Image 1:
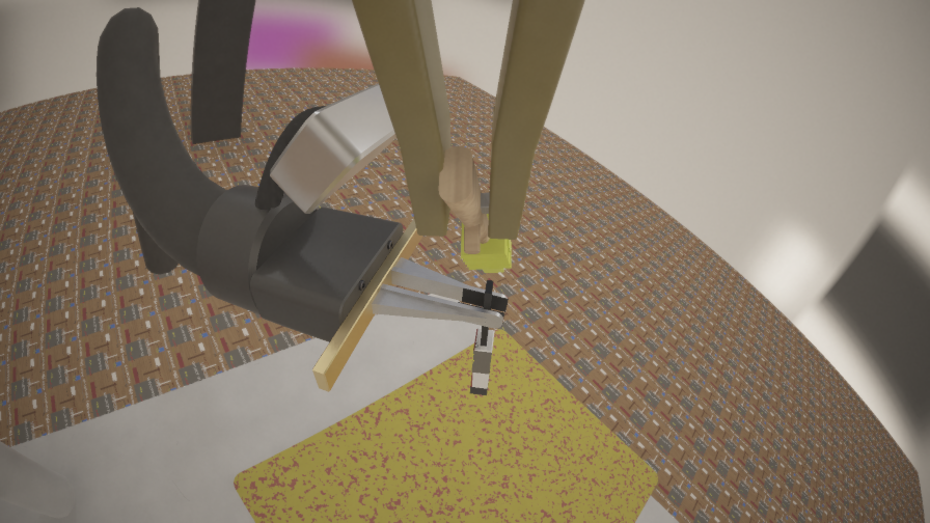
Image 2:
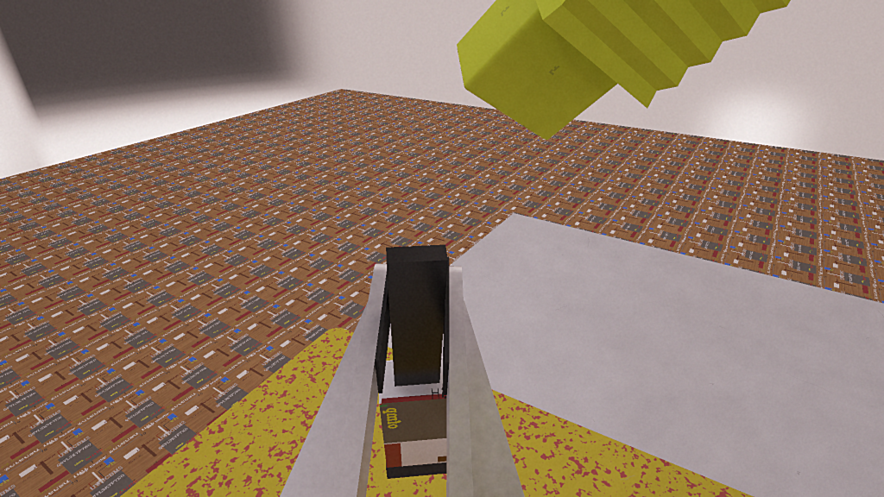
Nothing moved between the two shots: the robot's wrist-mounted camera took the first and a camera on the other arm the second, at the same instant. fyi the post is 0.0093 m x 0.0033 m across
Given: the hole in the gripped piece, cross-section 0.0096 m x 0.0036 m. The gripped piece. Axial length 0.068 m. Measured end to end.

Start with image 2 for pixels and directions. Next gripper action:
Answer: Swing the gripped piece's tail end 37.4° left and 3.5° to the far side, pivoting on its leading end. Turn it 3.6° clockwise, as seen from its tail end. Move the gripped piece 10 mm left and 3 mm to the near side. Then slide it straight on.

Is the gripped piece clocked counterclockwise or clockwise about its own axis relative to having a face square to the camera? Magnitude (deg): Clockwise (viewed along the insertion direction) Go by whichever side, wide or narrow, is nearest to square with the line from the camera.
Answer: counterclockwise, 35.8°

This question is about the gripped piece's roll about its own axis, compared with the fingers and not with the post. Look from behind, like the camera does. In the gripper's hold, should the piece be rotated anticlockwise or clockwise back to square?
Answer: It should be rotated clockwise by 2.3 degrees.

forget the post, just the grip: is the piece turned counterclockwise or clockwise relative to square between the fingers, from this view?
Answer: counterclockwise

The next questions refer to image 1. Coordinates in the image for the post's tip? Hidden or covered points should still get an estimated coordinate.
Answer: (489, 286)

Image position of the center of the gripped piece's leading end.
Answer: (494, 256)

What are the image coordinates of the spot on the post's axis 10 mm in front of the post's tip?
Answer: (490, 270)

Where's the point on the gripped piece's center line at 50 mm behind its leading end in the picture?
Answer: (470, 204)

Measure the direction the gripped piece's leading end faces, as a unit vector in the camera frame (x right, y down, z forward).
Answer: [0.20, 0.28, 0.94]

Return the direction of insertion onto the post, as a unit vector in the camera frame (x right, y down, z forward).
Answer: [-0.03, 0.79, 0.61]

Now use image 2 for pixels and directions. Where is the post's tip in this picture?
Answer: (416, 253)

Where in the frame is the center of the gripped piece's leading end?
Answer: (502, 94)

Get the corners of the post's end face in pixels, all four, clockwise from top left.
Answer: (385, 247), (445, 244), (447, 260), (386, 263)

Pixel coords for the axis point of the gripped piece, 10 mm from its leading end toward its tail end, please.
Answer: (567, 33)

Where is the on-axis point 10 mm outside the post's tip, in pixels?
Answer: (416, 204)

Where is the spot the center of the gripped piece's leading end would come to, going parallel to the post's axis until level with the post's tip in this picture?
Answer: (482, 245)

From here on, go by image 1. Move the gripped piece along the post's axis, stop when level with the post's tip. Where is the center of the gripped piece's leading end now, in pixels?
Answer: (489, 302)

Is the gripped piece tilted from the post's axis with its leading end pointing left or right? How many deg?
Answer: right, 9.4°

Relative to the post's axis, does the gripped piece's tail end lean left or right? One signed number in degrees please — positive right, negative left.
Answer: -9.4
